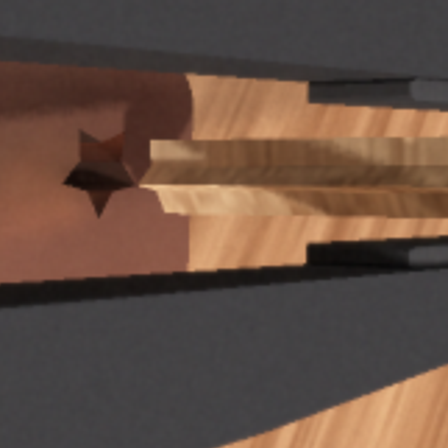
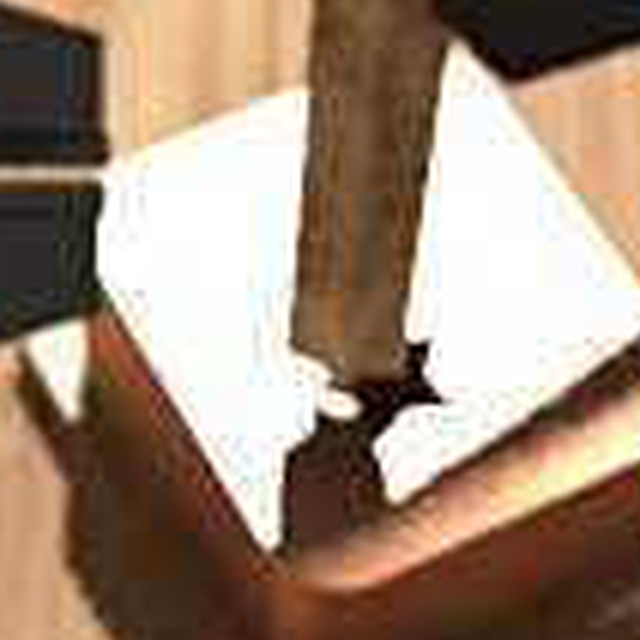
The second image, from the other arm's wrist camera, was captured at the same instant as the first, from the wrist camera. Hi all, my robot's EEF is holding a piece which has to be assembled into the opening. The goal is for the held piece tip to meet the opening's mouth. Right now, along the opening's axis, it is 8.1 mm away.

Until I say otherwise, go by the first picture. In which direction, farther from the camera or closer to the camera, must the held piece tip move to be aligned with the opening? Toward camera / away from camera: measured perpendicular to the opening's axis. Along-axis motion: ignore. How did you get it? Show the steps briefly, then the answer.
The first picture: tip at (166, 173), opening at (100, 169)
The second picture: tip at (344, 347), opening at (387, 379)
Let g be the gap along the axis, d the offset away from the first picture's camera, and s the offset downward in the first picture
s ≈ 0.5 mm
In the first picture it looks 8.7 mm out along the axis: 0.65 g + 0.76 d = 8.7
In the second picture it looks 2.1 mm out along the axis: 0.52 g - 0.54 d + 0.67 s = 2.1
Solving: g = 8.1 mm, d = 4.5 mm
Final answer: closer
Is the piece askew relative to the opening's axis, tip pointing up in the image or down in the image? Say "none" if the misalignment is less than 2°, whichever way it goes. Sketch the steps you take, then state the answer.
Tip at (166, 173)
30 mm back along its center line: (331, 173)
If it were straight, that would be at (331, 174)
The difference has a component of 0.3 px up in the image
At about 7.79 px/mm, that's 0.3 / 7.79 = 0.0 mm
Its rear end leans asin(0.0 / 30) = 0° that way
Final answer: none
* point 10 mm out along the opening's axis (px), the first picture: (151, 169)
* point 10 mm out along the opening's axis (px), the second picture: (395, 317)
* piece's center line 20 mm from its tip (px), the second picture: (360, 214)
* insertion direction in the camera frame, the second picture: [-0.01, 0.60, 0.80]
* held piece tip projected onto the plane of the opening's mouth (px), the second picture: (339, 396)
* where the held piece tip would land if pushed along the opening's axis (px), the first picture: (126, 173)
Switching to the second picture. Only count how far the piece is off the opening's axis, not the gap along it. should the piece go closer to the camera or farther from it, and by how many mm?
farther from the camera, 2.4 mm
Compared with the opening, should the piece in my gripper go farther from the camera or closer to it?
It should go farther from the camera.
